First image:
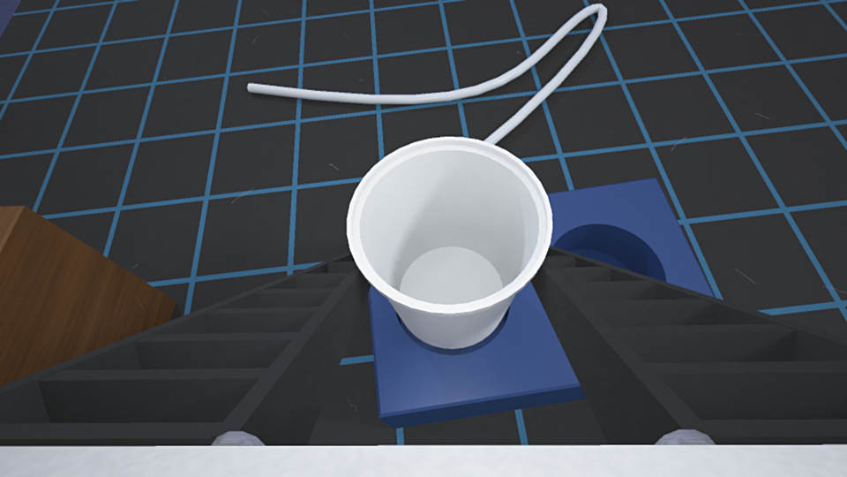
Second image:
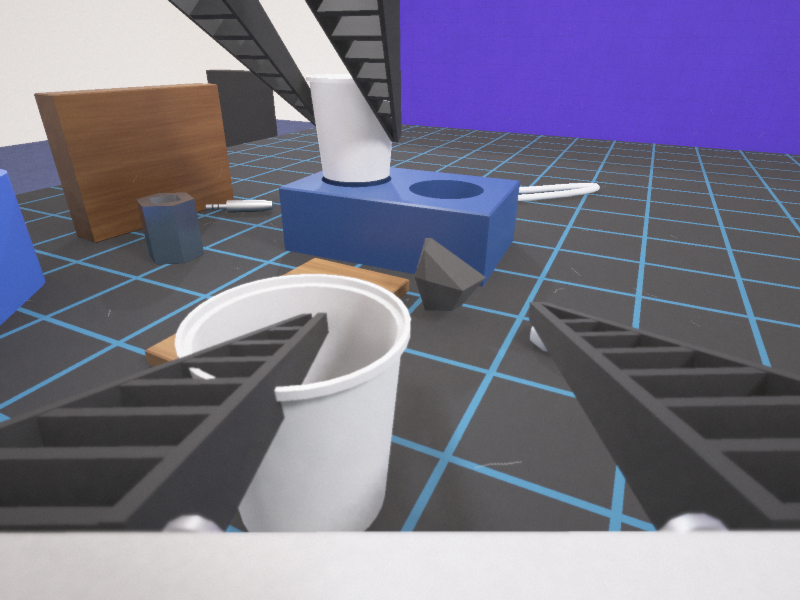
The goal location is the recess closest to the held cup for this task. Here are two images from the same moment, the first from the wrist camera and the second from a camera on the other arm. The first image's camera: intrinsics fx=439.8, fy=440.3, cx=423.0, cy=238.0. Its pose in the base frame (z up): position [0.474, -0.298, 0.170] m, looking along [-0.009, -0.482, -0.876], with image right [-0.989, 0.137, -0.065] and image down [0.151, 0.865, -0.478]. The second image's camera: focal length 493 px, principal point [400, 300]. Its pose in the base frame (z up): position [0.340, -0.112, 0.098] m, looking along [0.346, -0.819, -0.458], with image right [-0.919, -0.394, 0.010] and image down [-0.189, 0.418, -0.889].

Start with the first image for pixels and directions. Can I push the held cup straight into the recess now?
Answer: Yes. It's lined up and straight, so slide it straight in.

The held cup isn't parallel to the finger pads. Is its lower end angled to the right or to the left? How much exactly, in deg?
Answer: 0 degrees

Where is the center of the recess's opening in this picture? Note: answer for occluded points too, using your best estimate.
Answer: [451, 297]

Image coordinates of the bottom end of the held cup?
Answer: [451, 294]

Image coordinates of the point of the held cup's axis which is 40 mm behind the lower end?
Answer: [448, 233]

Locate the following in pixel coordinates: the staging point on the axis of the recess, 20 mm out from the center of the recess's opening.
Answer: [451, 272]

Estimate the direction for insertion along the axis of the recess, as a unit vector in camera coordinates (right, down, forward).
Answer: [0.06, 0.48, 0.88]

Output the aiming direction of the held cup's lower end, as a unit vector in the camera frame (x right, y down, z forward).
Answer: [0.07, 0.48, 0.88]

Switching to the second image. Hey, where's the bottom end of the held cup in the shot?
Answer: [356, 174]

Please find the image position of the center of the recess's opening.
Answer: [356, 178]

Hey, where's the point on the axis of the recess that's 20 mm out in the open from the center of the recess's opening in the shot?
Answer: [355, 140]

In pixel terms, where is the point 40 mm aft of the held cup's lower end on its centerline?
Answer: [353, 94]

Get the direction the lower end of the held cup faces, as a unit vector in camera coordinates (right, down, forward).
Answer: [-0.01, 0.89, 0.46]

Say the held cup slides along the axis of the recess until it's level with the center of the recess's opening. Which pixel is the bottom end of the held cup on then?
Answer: [356, 178]

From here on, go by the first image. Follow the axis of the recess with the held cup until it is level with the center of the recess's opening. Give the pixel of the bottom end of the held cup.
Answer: [451, 296]

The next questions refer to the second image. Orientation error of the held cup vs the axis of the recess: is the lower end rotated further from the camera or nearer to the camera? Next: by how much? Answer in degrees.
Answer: 0 degrees

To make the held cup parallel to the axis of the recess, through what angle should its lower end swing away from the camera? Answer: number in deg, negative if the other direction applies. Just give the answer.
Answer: 0
